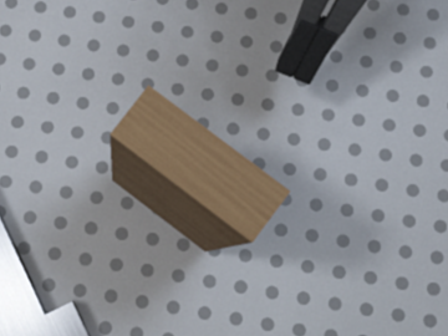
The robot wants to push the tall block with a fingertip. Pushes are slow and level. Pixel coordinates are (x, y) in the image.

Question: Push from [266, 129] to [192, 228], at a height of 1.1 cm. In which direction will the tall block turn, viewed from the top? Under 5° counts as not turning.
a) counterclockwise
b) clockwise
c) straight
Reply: b

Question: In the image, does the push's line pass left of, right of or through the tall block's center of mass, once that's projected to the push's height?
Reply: Right of it

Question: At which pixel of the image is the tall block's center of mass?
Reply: [182, 184]
